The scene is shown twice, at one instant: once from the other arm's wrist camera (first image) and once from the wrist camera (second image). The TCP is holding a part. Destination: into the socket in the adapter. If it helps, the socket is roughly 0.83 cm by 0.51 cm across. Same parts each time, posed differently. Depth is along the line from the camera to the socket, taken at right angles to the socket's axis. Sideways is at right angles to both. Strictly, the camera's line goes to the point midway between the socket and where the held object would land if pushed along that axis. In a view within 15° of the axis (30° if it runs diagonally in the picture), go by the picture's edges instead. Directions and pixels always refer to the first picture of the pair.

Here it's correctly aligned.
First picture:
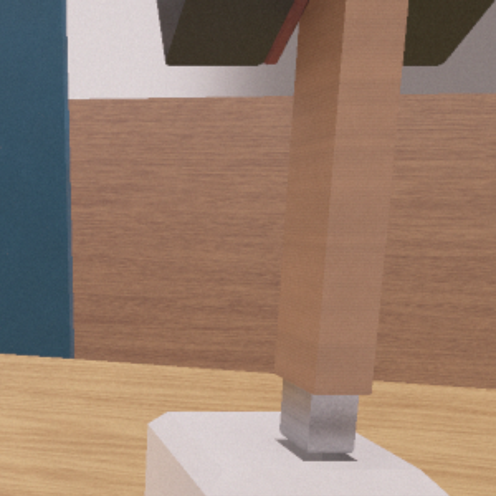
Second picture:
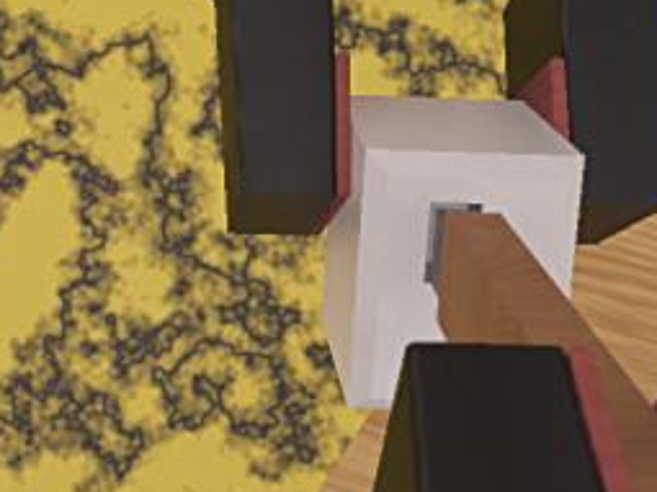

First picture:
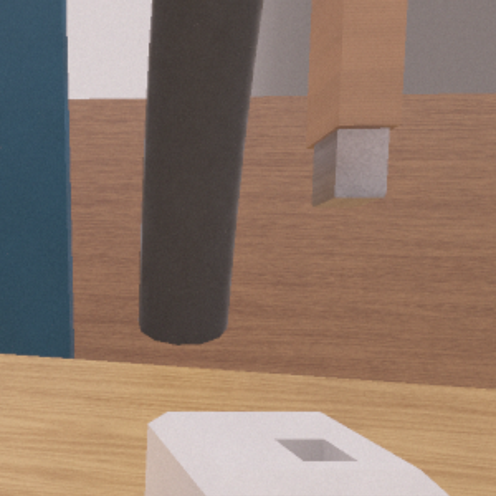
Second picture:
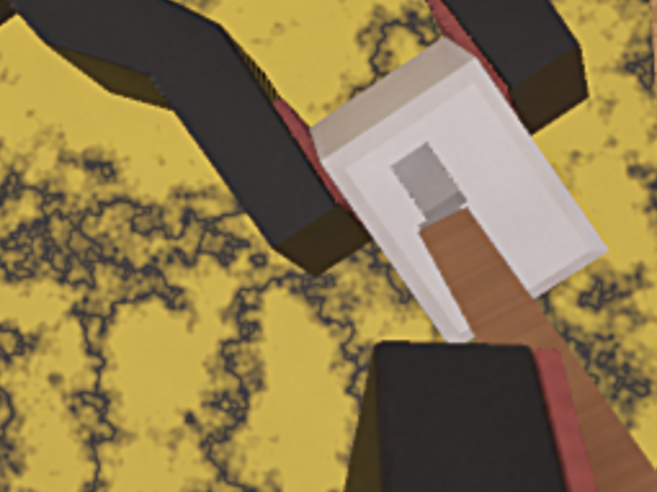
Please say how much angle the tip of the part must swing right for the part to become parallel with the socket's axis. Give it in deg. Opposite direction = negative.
-2

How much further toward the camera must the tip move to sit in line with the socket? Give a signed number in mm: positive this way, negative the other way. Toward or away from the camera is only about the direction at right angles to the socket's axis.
0.9

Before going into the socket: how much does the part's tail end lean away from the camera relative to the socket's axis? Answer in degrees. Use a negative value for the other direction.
6

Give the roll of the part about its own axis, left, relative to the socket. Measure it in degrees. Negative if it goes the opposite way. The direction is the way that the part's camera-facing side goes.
6
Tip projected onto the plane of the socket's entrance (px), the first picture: (326, 448)

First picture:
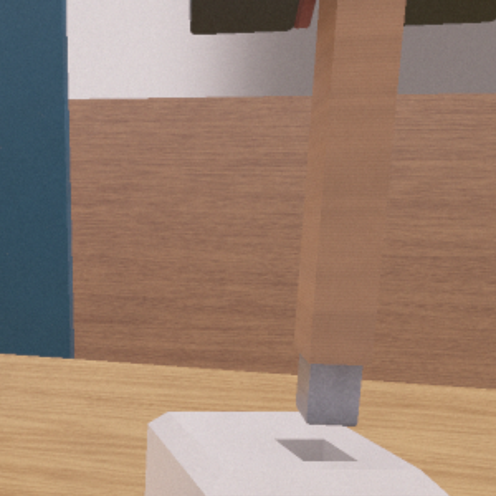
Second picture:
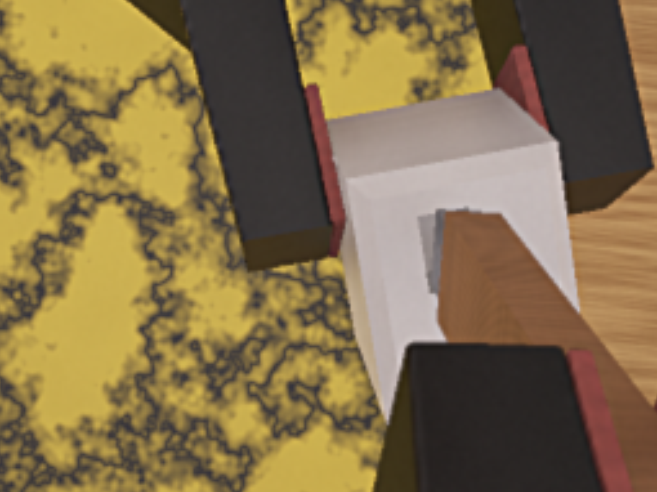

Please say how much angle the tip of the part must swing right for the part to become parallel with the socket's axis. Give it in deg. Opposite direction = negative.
0

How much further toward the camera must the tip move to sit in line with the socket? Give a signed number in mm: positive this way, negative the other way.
-1.8

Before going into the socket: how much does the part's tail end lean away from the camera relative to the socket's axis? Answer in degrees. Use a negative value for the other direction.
0

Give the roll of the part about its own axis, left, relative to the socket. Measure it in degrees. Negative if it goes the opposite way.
13
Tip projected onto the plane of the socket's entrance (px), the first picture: (321, 455)

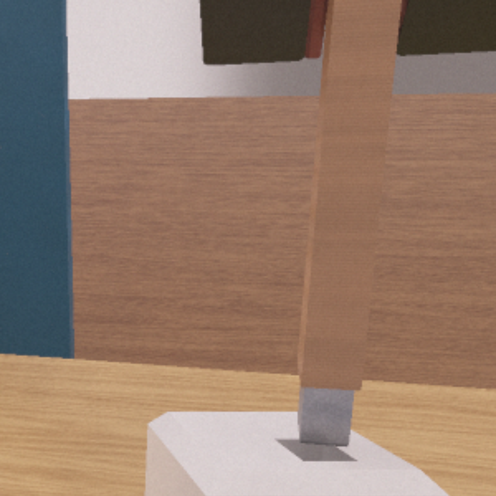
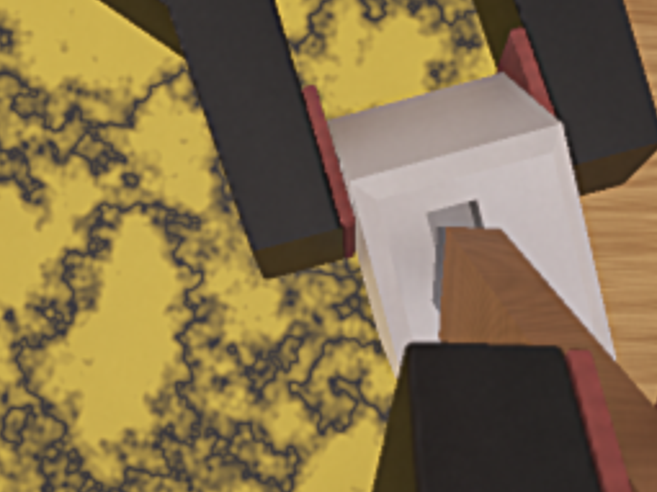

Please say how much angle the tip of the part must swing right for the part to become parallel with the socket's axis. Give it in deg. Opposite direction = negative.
1

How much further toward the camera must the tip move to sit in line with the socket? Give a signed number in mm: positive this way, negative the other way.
1.5

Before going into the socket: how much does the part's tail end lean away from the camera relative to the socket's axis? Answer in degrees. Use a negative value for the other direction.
-2

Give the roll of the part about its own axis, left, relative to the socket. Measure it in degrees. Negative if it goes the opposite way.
18
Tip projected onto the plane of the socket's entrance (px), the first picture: (320, 446)
